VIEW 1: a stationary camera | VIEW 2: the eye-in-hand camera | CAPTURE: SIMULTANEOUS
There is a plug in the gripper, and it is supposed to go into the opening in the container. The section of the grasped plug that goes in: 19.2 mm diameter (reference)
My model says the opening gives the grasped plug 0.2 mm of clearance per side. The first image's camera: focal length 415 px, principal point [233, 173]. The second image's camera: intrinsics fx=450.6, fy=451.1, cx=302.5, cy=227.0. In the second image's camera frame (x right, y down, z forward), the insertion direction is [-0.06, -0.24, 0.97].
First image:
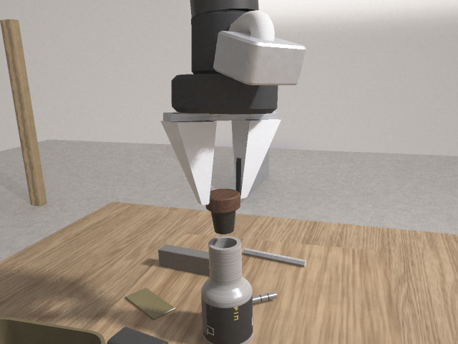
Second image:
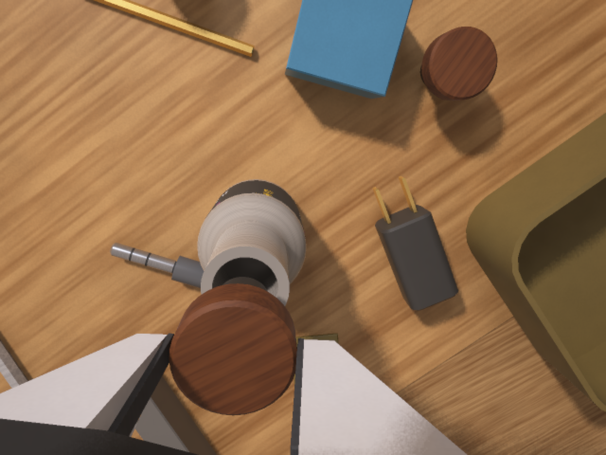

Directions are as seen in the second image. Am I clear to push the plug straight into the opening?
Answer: Yes. It's lined up and straight, so guide it straight in.
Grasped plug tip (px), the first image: [224, 230]
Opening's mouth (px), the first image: [224, 242]
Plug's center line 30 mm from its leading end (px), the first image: [222, 194]
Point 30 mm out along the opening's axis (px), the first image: [223, 207]
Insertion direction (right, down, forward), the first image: [0.03, 0.96, 0.26]
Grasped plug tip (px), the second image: [242, 303]
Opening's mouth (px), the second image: [245, 288]
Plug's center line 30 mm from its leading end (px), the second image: [233, 361]
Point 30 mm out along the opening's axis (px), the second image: [237, 337]
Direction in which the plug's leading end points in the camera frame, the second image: [-0.07, -0.24, 0.97]
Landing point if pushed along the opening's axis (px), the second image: [245, 288]
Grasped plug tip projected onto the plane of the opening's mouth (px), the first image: [224, 242]
